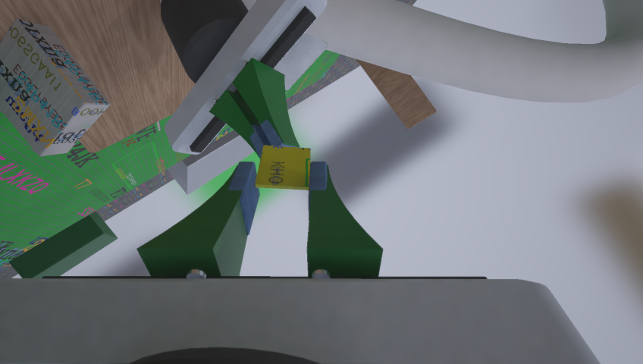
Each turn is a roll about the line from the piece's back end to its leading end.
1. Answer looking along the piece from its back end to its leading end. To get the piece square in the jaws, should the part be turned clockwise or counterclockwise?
counterclockwise

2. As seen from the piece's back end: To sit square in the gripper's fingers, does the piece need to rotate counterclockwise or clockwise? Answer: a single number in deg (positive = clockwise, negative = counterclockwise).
-6

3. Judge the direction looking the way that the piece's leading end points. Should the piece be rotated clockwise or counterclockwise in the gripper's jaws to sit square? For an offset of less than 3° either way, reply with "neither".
counterclockwise
